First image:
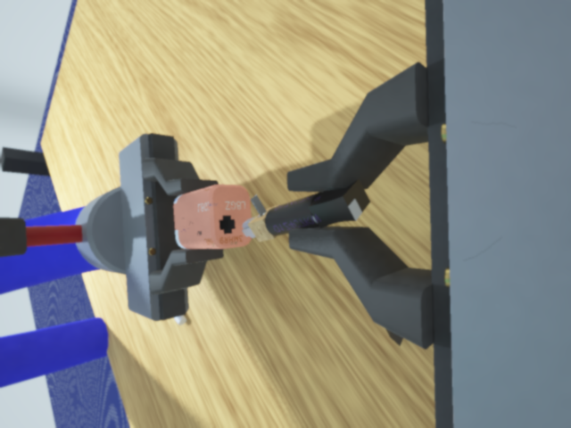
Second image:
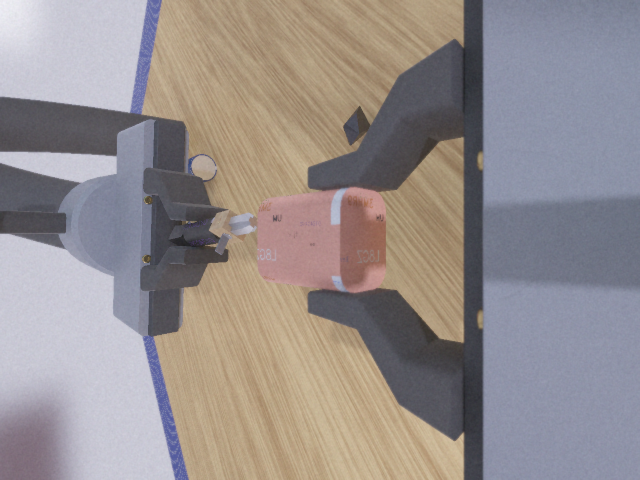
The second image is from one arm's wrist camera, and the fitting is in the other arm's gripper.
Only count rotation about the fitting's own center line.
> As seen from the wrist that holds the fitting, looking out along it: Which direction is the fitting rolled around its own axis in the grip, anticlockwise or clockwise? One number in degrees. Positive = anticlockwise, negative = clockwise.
30
